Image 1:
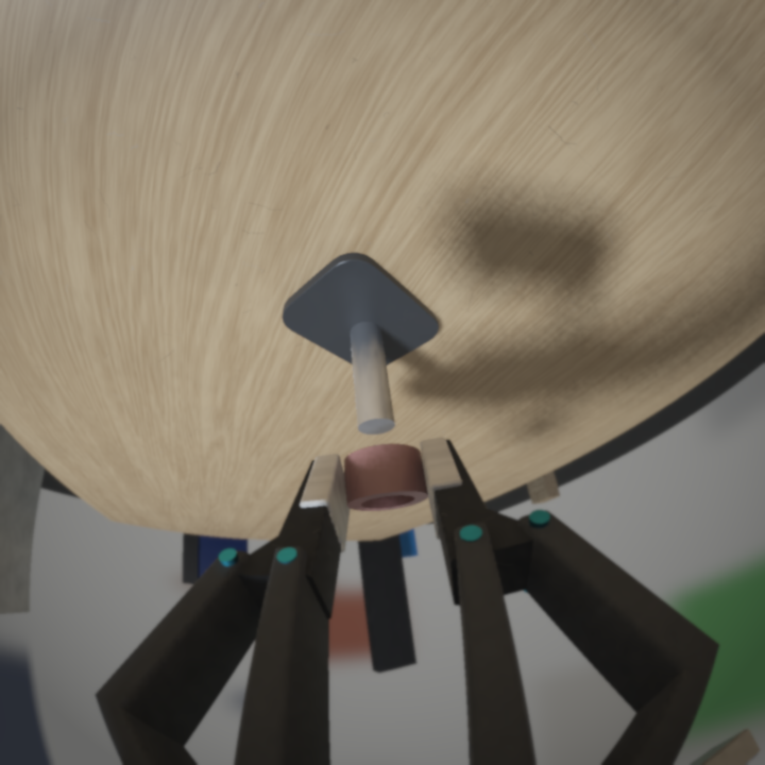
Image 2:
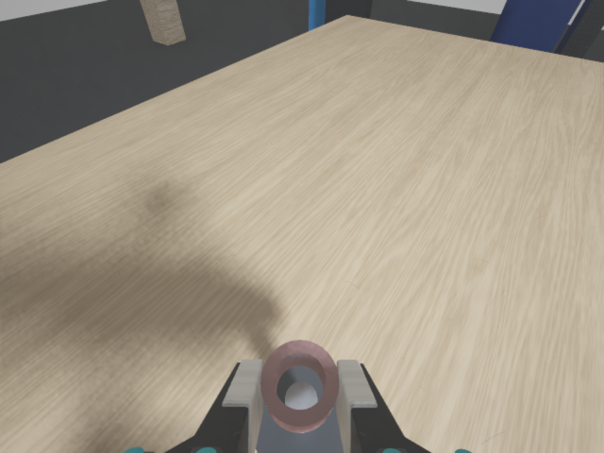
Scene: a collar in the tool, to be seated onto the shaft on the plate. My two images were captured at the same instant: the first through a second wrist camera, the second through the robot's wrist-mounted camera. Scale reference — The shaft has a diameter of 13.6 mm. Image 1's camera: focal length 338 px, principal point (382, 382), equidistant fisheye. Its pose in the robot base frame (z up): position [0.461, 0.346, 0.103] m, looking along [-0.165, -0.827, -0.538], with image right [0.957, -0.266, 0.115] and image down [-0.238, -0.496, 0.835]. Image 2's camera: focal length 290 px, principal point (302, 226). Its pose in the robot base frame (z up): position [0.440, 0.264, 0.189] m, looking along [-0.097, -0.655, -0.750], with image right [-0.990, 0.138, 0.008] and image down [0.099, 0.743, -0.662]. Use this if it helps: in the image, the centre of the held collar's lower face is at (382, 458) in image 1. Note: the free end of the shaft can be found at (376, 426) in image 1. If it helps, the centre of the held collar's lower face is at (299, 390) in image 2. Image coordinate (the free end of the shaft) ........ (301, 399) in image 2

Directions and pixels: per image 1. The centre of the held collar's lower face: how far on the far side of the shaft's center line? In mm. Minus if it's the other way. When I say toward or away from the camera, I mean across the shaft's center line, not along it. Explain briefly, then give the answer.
Leading end at (382, 458), shaft at (376, 426)
Gap along the axis ≈ 12.1 mm
Pushed straight on, it lands at (378, 427)
Its miss has a component of 0.8 px to the far side
Scale that way ≈ 1.17 px/mm
Offset = 0.8 / 1.17 = 0.7 mm
Answer: 0.7

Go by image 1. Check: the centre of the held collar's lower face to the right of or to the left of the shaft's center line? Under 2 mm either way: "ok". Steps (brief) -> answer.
Leading end at (382, 458), shaft at (376, 426)
Gap along the axis ≈ 12.1 mm
Pushed straight on, it lands at (378, 427)
Its miss has a component of 1.8 px right
Scale that way ≈ 2.76 px/mm
Offset = 1.8 / 2.76 = 0.7 mm
Answer: ok

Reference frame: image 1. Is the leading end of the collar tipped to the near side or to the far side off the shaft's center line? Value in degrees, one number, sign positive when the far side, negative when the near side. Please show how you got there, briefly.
Leading end at (382, 458)
10 mm back along its center line: (385, 485)
If it were straight, that would be at (385, 485)
The difference has a component of 0.0 px to the far side
At about 0.76 px/mm, that's 0.0 / 0.76 = 0.0 mm
Its tail end leans asin(0.0 / 10) = 0° that way
Answer: 0

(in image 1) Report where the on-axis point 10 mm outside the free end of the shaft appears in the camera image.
(379, 452)

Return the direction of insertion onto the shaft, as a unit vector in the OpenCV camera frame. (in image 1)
[-0.12, -0.83, 0.54]

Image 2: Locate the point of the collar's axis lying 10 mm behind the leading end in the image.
(299, 383)

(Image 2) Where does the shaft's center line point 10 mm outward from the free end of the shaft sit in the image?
(301, 393)

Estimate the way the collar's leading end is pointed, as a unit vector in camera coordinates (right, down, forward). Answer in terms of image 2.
[-0.01, 0.66, 0.75]

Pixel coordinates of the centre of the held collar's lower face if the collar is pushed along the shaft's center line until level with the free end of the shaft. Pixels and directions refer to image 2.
(299, 397)
